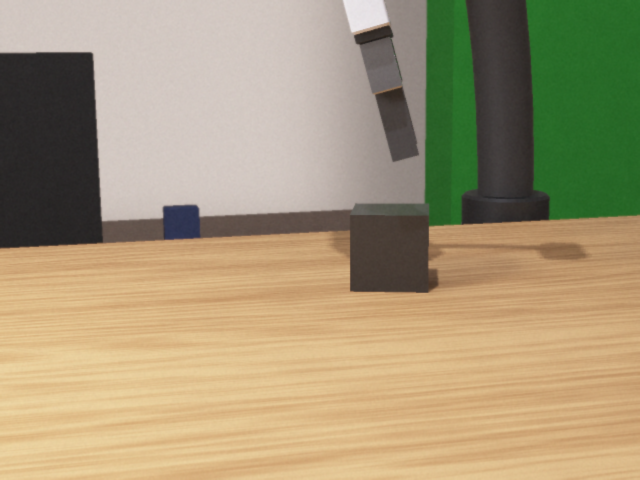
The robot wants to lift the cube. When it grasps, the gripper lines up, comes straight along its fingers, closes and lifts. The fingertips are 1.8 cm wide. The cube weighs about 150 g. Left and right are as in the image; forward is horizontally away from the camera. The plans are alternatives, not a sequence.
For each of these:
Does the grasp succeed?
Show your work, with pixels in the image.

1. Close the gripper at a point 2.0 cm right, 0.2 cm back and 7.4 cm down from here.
Open fingertips: (434, 266) and (431, 245)
Their height above the table: 2.1 cm
Way in: clear.
The fingers overlap it by 3.7 cm from their tips.
Width at the pads: 5.4 cm
Once gripped, the pads press on it head-on.
Weight: about 150 g
Center of mass: (390, 246)
The pads can hold that.
Answer: Yes.

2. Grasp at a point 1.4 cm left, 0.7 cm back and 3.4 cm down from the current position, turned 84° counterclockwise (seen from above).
Open fingertips: (335, 200) and (438, 202)
Their height above the table: 6.2 cm
Way in: clear.
Between the pads: nothing. They close 0.5 cm short of it.
Answer: No.
